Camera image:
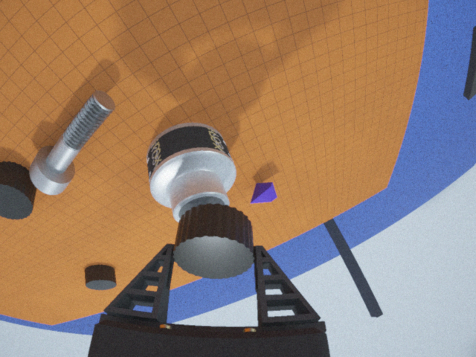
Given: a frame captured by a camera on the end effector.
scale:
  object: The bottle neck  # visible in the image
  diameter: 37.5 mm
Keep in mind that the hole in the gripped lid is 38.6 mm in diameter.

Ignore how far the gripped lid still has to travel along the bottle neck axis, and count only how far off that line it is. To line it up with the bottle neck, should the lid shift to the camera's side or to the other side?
the other side
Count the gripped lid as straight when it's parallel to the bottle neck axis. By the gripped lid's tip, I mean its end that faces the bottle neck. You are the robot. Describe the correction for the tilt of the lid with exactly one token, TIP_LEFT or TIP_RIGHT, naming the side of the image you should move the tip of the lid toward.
TIP_LEFT
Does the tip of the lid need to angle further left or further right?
Further left
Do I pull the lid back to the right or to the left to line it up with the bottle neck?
left
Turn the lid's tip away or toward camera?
toward
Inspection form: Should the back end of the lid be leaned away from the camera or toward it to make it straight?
The back end should be leaned 13.6° away from the camera.
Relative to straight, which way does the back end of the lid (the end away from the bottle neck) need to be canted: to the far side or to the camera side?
Far side
